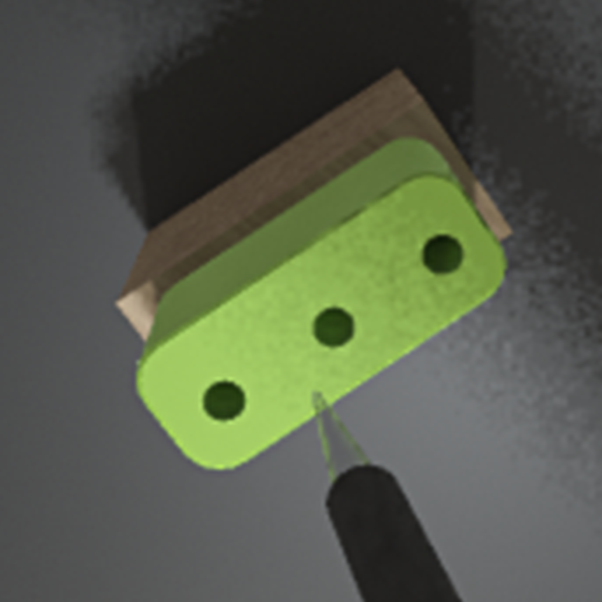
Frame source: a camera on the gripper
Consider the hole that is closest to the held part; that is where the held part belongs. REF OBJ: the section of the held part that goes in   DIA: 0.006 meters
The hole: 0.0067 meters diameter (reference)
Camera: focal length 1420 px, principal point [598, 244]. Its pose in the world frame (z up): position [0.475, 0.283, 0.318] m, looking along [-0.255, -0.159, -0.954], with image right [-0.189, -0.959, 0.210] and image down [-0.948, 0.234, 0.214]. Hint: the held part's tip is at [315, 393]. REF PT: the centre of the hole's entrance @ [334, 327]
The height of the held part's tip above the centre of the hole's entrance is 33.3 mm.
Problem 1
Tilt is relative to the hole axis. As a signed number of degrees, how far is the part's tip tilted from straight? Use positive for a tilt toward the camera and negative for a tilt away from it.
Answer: +2°
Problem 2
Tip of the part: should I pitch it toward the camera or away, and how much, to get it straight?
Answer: Away, 2°
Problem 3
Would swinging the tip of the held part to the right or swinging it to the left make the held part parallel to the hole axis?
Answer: right
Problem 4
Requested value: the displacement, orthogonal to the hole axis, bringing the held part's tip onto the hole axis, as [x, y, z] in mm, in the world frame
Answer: [-1.0, -3.4, 0.0]
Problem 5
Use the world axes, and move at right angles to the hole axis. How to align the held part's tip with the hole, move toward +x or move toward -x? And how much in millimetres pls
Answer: 1 mm -x
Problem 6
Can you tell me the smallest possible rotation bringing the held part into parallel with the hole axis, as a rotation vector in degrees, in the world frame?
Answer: [-7, 3, 0]
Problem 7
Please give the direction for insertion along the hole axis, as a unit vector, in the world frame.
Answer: [0.00, 0.00, -1.00]
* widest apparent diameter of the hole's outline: 43 px
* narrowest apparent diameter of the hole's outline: 41 px
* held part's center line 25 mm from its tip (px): [346, 462]
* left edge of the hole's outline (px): [312, 329]
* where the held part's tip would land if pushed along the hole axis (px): [310, 327]
